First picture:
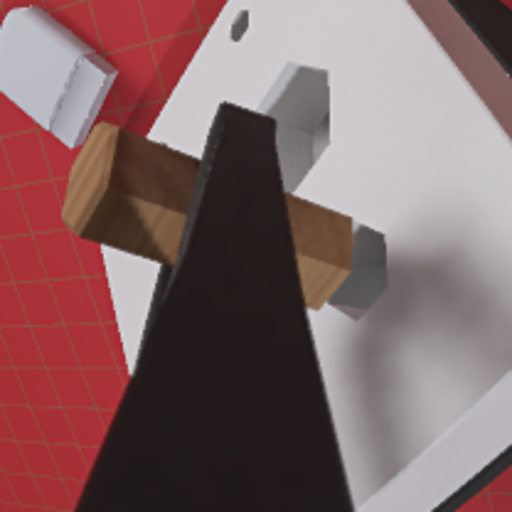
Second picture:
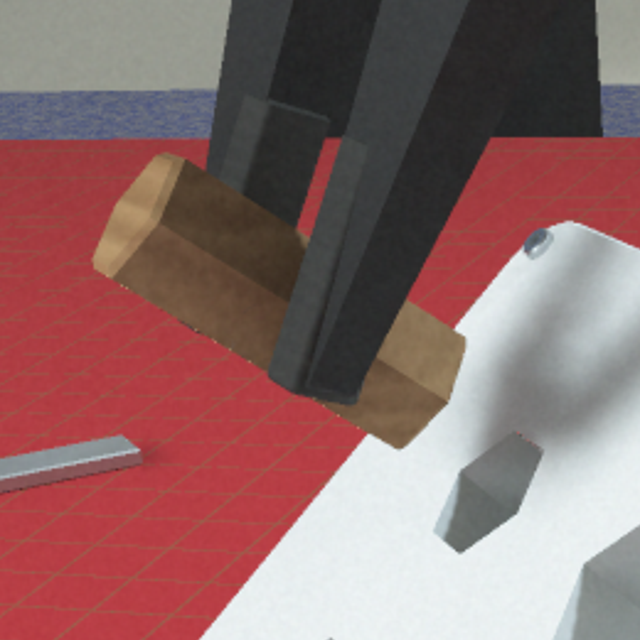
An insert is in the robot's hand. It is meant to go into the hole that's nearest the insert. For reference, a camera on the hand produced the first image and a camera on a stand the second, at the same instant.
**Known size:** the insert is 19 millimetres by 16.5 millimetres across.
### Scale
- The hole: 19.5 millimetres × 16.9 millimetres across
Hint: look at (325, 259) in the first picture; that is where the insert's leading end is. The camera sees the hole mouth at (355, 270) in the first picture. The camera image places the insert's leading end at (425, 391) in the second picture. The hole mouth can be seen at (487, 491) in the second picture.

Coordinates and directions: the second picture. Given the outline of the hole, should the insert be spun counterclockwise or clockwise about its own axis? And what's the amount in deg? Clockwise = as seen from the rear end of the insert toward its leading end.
clockwise, 3°
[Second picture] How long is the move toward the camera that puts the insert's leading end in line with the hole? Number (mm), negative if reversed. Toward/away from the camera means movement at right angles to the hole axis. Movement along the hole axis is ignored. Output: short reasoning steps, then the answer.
The second picture: leading end at (425, 391), hole at (487, 491)
The first picture: leading end at (325, 259), hole at (355, 270)
Let g be the gap along the axis, d the offset away from the second picture's camera, and s the offset downward in the second picture
s ≈ -4.7 mm
In the second picture it looks 14.2 mm out along the axis: 0.88 g + 0.47 d = 14.2
In the first picture it looks 5.4 mm out along the axis: 0.77 g - 0.44 d + 0.46 s = 5.4
Solving: g = 13.1 mm, d = 5.7 mm
Answer: 5.7
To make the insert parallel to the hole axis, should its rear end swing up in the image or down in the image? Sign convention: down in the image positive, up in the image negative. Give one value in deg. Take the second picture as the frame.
-8
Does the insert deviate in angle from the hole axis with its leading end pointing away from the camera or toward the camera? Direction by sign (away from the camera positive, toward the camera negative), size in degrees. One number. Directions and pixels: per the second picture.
-2
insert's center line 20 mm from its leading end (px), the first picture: (224, 224)
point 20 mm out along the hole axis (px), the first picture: (267, 254)
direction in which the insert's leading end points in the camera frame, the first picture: [0.78, 0.33, 0.53]
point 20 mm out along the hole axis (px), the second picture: (376, 400)
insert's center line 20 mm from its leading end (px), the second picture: (297, 312)
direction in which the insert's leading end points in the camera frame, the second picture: [0.76, 0.49, 0.43]
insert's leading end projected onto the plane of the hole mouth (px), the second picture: (495, 450)
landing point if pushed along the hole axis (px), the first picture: (382, 269)
